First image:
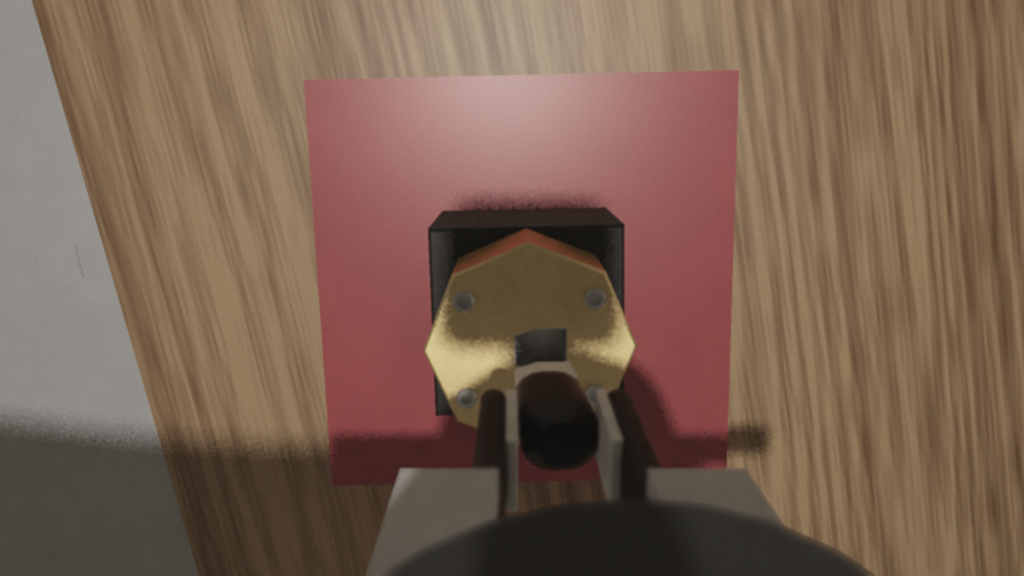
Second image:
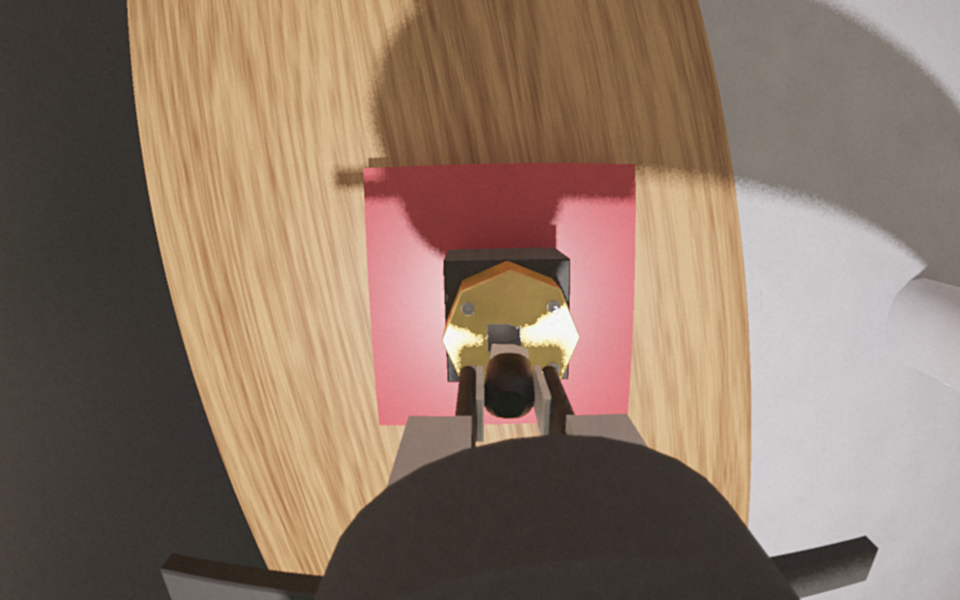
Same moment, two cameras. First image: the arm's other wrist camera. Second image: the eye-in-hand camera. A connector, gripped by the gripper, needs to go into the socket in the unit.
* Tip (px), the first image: (542,384)
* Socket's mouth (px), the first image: (540,350)
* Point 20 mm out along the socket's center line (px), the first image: (543,369)
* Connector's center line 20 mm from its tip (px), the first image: (550,407)
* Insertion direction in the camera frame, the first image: [0.00, -0.20, 0.98]
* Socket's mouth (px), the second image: (504,338)
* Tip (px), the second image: (509,358)
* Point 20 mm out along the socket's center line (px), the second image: (506,350)
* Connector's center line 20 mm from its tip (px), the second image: (509,376)
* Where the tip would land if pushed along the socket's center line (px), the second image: (506,337)
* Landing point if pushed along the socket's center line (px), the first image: (538,350)

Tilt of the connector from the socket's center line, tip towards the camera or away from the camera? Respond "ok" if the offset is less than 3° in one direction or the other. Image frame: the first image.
ok

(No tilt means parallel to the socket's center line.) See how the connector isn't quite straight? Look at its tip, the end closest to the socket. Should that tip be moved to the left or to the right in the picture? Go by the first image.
Right

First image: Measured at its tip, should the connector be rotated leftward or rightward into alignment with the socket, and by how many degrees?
Rightward, 4°
